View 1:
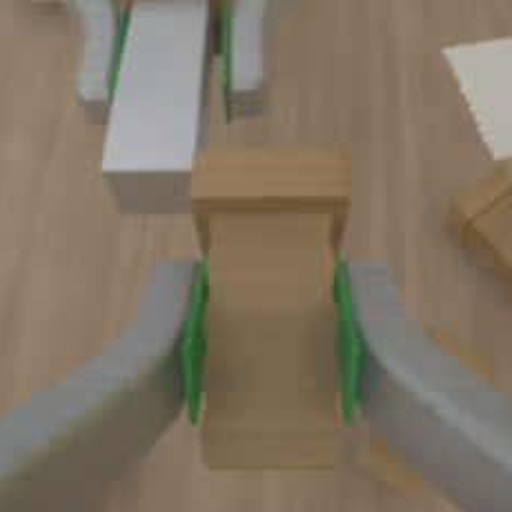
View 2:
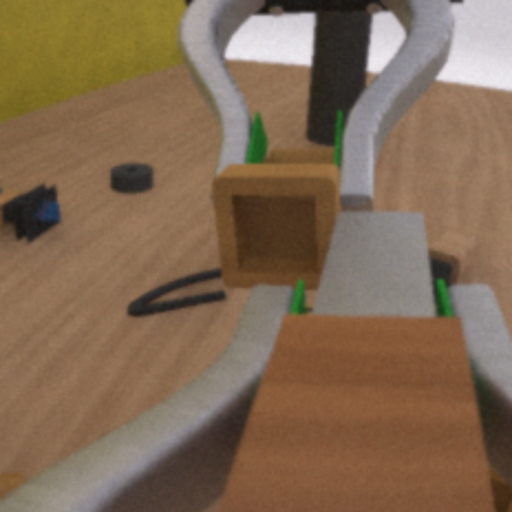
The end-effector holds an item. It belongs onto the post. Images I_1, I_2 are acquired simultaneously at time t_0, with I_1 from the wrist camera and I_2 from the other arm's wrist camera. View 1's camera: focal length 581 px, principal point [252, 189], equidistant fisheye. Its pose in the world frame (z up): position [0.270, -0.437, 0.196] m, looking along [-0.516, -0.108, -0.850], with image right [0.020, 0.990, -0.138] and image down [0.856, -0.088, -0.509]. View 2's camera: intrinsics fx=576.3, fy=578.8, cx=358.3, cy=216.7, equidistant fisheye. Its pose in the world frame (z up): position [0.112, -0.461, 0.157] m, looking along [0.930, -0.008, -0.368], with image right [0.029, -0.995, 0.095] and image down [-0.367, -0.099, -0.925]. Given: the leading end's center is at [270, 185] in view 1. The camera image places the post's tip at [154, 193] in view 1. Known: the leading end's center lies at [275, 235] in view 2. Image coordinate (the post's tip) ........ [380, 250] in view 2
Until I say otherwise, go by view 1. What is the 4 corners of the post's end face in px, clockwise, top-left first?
[100, 170], [193, 169], [203, 214], [121, 214]
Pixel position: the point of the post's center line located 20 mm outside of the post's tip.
[144, 297]
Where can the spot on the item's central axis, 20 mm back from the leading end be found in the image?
[270, 292]
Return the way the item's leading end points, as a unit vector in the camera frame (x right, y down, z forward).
[0.01, -0.87, 0.50]
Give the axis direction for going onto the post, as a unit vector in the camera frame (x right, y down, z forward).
[0.01, -0.87, 0.50]
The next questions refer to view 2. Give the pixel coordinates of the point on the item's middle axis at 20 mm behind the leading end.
[291, 202]
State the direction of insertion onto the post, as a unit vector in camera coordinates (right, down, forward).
[-0.06, 0.35, -0.93]
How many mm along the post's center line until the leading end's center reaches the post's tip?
0 mm
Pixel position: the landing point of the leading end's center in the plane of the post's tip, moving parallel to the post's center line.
[275, 235]
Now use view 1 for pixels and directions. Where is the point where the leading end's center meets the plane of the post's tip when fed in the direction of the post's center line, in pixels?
[270, 184]
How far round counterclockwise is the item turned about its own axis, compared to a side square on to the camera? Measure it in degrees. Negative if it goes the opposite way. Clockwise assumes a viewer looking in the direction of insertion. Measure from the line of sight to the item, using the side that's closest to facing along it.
0.0
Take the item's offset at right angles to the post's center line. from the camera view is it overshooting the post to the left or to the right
to the right
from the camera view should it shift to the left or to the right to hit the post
to the left
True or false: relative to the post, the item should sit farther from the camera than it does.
True
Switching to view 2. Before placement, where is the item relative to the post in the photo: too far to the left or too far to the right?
It's too far to the left.
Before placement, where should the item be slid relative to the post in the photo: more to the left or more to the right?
It should be slid more to the right.
